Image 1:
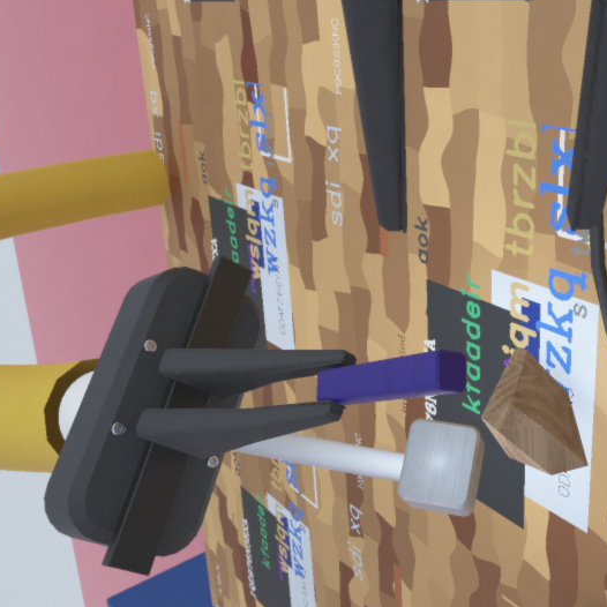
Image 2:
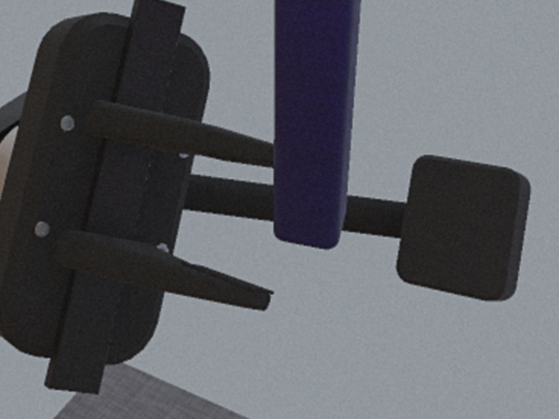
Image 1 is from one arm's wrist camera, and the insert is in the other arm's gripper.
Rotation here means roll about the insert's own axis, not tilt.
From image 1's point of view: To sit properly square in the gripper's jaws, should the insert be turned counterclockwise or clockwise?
clockwise
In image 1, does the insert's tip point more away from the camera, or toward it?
toward
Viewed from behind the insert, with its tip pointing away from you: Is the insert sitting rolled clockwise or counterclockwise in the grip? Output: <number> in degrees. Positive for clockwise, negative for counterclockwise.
15.1
